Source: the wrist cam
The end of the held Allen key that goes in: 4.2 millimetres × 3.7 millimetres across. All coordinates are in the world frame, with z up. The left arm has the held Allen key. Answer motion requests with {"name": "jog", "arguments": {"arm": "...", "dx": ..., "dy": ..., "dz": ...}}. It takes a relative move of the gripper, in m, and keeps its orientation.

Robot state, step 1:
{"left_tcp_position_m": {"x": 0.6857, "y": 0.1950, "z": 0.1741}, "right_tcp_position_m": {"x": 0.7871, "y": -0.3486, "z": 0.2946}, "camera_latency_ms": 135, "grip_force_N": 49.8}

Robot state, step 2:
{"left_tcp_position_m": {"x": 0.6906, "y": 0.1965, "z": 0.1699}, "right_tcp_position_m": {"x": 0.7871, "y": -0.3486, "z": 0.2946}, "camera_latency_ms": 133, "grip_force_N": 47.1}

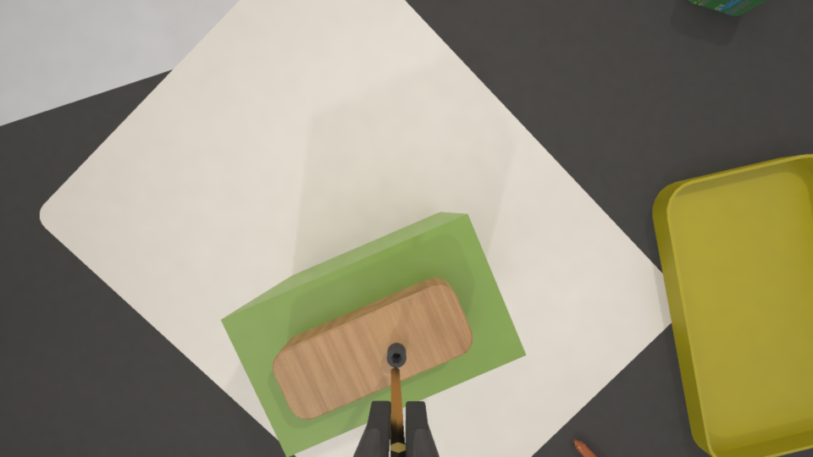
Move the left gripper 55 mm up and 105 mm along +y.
{"name": "jog", "arguments": {"arm": "left", "dx": 0.0000, "dy": 0.1050, "dz": 0.0550}}

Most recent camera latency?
133 ms

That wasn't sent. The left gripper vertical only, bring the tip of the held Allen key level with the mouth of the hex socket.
{"name": "jog", "arguments": {"arm": "left", "dx": 0.0000, "dy": 0.0000, "dz": -0.0028}}
